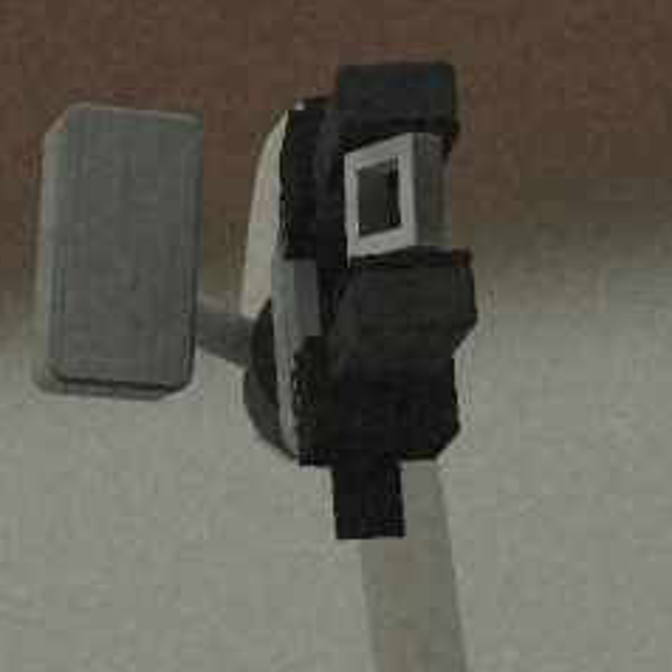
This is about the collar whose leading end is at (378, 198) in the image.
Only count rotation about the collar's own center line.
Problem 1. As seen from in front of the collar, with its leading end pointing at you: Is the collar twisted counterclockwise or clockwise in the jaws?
Clockwise
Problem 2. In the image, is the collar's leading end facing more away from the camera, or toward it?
Toward
